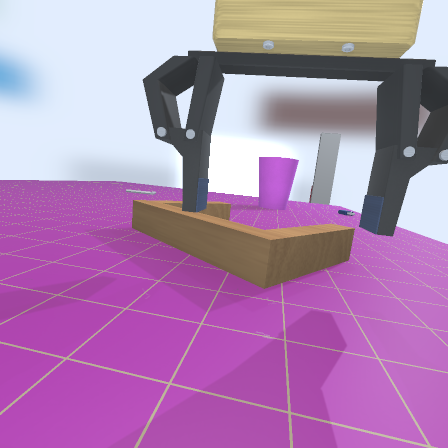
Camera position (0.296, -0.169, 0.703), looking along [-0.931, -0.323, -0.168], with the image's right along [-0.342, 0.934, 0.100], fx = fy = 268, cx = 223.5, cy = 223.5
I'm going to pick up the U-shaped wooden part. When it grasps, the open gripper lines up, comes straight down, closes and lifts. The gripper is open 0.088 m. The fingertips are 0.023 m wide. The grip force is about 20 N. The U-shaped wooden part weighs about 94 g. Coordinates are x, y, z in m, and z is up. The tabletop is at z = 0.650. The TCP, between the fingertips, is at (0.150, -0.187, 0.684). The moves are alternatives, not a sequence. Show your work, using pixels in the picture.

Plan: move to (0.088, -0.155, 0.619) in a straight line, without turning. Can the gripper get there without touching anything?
Path of the gripper's tip: (280, 219) to (323, 301)
Height above the table: 0.034 m to -0.031 m
After 0.013 m, a finger hits the U-shaped wooden part at (217, 222).
Answer: No

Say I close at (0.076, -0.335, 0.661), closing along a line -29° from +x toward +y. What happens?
Open fingertips: (90, 213) and (177, 212)
Their height above the table: 0.011 m
Way in: clear.
Between the pads: nothing. They close 0.004 m to the side of it.
Answer: The fingers miss it, and close on air.

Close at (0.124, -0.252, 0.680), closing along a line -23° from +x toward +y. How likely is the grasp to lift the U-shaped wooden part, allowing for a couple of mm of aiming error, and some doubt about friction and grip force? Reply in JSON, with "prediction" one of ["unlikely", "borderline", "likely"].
Open fingertips: (138, 208) and (234, 207)
Their height above the table: 0.030 m
Way in: clear.
Between the pads: nothing. They close 0.005 m short of it.
Answer: {"prediction": "unlikely"}

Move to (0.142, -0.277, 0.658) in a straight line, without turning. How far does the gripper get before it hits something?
Path of the gripper's tip: (280, 219) to (148, 236)
Height above the table: 0.034 m to 0.008 m
After 0.031 m, a finger hits the U-shaped wooden part at (302, 232).
Answer: About 0.031 m
